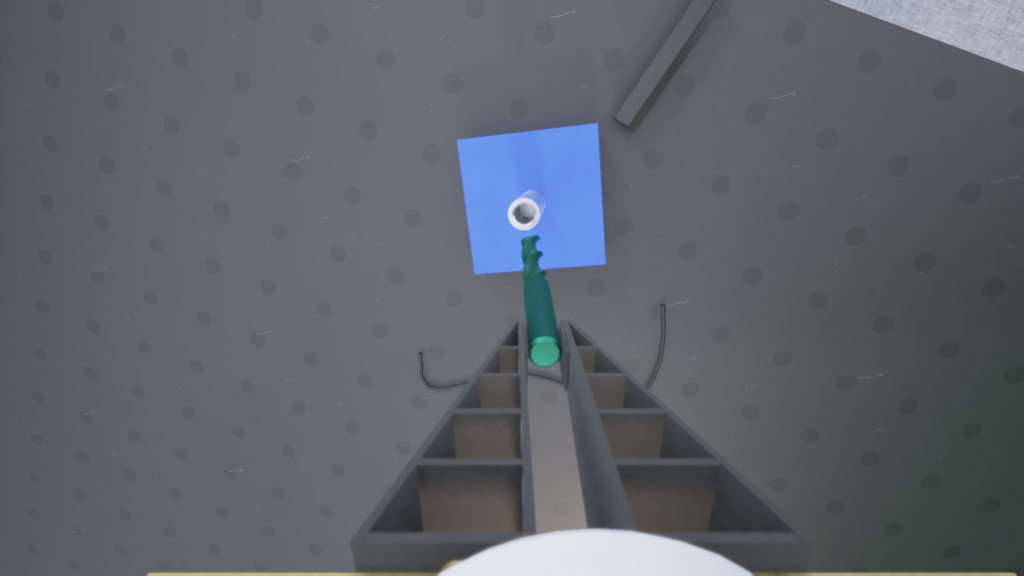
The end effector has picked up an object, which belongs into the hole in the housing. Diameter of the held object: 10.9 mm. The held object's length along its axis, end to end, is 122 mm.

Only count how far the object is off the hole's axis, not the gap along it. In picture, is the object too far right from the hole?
Yes
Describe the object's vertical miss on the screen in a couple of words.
Too far down
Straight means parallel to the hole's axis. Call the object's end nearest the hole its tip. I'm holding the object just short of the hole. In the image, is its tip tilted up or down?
Up
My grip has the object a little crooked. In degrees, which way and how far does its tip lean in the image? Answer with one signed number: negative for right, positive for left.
7°
